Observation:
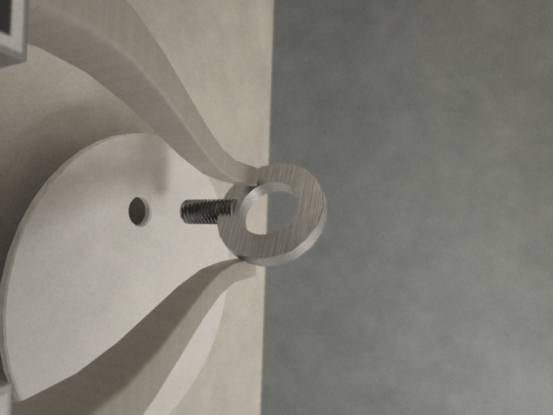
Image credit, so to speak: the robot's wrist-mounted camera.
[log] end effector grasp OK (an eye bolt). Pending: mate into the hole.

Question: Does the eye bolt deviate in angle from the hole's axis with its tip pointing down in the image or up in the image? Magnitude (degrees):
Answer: 0°
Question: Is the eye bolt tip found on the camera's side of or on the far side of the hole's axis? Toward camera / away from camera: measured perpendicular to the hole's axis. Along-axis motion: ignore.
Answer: Far side
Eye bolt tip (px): (186, 211)
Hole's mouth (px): (140, 211)
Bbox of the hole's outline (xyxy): [129, 196, 150, 225]
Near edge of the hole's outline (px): (129, 211)
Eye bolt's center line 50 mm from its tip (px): (307, 211)
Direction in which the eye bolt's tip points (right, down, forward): [-0.93, 0.01, 0.37]
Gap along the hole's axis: 12 mm
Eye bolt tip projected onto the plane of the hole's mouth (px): (161, 211)
